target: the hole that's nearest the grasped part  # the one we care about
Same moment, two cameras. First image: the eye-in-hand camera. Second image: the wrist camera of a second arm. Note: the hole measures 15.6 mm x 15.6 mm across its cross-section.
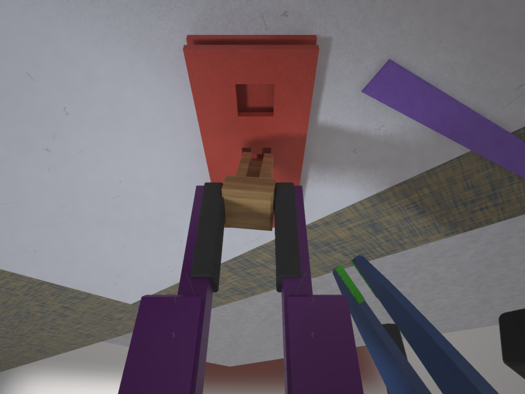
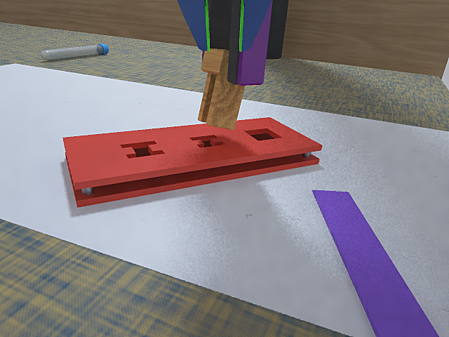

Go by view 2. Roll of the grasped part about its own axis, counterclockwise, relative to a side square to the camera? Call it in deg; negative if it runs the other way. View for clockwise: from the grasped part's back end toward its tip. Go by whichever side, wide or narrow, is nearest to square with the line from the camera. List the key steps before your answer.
Across its tip, its midline runs from (203, 122) to (227, 127)
Square to the camera, that would run from (201, 121) to (229, 128)
So it's rolled about 29° counterclockwise
Answer: 29
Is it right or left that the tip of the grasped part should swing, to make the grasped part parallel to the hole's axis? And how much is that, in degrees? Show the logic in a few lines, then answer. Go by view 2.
Tip at (215, 125)
20 mm back along its center line: (224, 88)
If it were straight, that would be at (217, 88)
The difference has a component of 6.7 px right
At about 1.9 px/mm, that's 6.7 / 1.9 = 3.5 mm
Its back end leans asin(3.5 / 20) = 10° that way, so its tip points left
Answer: 10 degrees right
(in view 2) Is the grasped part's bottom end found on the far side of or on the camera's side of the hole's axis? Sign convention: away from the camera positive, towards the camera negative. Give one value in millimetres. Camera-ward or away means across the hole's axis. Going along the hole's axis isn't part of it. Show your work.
View 2: tip at (215, 125), hole at (207, 141)
View 1: tip at (258, 165), hole at (256, 158)
Let g be the gap along the axis, d the offset away from view 2's camera, and s the offset to the right in view 2
s ≈ 4.0 mm
In view 2 it looks 8.9 mm out along the axis: 0.93 g + 0.36 d = 8.9
In view 1 it looks 0.9 mm across the axis (right is positive): -0.91 d + 0.41 s = 0.9
Solving: g = 9.3 mm, d = 0.8 mm
Answer: 0.8
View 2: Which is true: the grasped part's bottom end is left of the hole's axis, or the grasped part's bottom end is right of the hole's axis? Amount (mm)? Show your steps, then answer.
Tip at (215, 125), hole at (207, 141)
Gap along the axis ≈ 9.2 mm
Pushed straight in, it lands at (214, 140)
Its miss has a component of 7.3 px right
Scale that way ≈ 1.8 px/mm
Offset = 7.3 / 1.8 = 4.1 mm
Answer: 4.1 mm right
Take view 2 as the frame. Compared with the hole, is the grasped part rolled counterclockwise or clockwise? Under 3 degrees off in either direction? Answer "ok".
ok
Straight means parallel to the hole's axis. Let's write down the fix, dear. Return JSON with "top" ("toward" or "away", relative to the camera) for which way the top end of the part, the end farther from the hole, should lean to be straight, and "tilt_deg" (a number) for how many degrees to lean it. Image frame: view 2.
{"top": "toward", "tilt_deg": 12}
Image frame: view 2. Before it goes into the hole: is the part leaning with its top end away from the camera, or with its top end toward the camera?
away
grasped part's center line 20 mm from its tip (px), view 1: (253, 187)
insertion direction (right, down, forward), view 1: [0.00, -0.80, 0.60]
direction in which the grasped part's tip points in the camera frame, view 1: [0.11, -0.62, 0.78]
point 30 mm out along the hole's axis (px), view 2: (209, 87)
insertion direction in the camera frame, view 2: [-0.06, 0.90, 0.43]
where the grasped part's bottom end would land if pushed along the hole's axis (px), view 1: (258, 153)
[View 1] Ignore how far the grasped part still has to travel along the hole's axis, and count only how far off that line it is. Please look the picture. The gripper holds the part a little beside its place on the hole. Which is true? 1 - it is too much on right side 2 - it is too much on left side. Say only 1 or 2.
1
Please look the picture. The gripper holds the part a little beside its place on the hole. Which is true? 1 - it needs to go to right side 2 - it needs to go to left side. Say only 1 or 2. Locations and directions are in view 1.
2
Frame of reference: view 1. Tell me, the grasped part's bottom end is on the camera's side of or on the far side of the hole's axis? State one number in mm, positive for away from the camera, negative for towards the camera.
-4.0
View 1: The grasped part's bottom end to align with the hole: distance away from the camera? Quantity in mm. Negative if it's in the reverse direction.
4.0
